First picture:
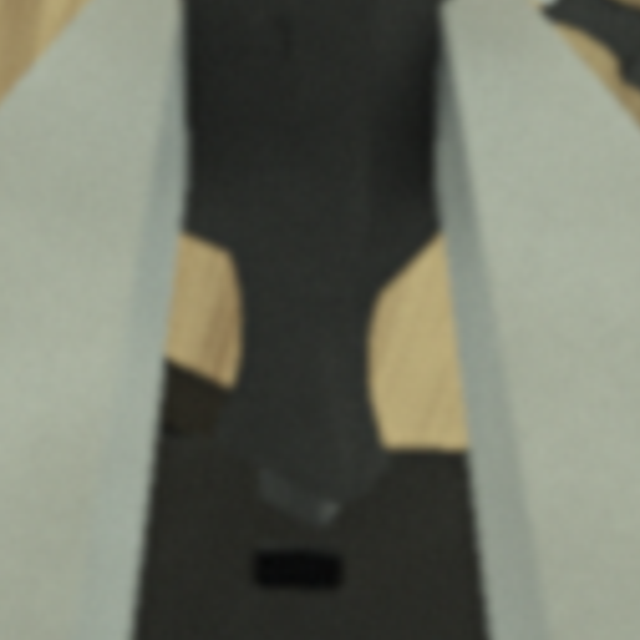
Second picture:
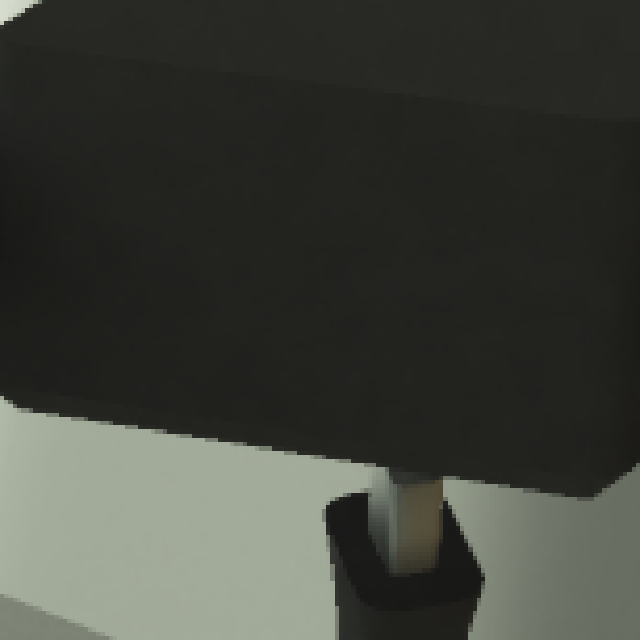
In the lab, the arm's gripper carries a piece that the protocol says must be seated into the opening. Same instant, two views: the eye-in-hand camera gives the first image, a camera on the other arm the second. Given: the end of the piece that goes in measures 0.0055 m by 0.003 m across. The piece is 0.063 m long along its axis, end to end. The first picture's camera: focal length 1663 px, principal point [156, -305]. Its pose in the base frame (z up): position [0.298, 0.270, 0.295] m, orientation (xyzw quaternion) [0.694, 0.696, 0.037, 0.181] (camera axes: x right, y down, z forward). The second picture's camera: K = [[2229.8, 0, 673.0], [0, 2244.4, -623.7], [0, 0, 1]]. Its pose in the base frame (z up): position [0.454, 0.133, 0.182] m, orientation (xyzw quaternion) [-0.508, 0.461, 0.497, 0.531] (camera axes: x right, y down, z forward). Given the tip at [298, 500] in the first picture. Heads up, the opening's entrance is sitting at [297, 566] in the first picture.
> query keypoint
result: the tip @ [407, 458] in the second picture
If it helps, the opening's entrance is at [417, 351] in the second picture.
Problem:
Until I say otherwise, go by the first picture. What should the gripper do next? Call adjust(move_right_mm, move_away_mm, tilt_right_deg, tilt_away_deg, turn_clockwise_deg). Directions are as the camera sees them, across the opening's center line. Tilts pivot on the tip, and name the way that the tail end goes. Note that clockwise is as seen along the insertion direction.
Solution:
adjust(-0.1, 0.2, -2, 0, -32)

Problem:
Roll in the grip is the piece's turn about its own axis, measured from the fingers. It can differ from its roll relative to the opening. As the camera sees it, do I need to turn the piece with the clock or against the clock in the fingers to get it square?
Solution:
against

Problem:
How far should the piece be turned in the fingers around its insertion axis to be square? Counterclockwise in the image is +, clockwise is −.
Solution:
32°
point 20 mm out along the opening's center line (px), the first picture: [297, 337]
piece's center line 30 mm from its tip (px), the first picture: [312, 137]
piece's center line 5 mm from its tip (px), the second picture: [402, 545]
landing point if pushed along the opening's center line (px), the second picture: [414, 349]
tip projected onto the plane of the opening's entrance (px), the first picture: [298, 569]
